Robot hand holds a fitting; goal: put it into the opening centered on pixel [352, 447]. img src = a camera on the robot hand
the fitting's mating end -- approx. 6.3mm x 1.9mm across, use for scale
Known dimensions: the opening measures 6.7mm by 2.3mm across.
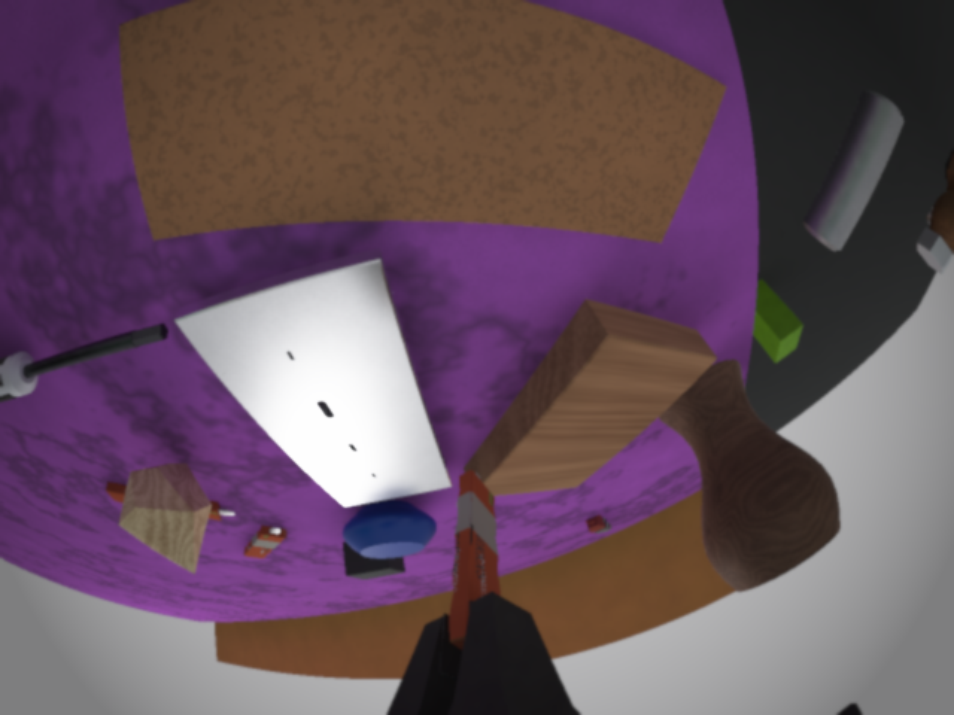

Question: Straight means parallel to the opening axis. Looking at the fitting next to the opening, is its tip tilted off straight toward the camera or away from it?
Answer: Its tip is tilted off away from the camera.
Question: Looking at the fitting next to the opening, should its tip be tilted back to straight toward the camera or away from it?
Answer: Its tip should be tilted back toward the camera.
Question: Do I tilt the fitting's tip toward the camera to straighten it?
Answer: Yes.
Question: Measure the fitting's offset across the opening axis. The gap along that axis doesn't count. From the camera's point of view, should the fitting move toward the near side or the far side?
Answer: Toward the near side.
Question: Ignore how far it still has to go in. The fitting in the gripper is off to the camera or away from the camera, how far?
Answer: Away from the camera, 23.3 mm.
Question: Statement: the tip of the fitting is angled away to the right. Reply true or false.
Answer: true
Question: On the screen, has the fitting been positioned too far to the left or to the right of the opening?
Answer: It has been positioned too far to the right.
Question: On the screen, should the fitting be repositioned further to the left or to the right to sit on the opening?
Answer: It should be repositioned further to the left.
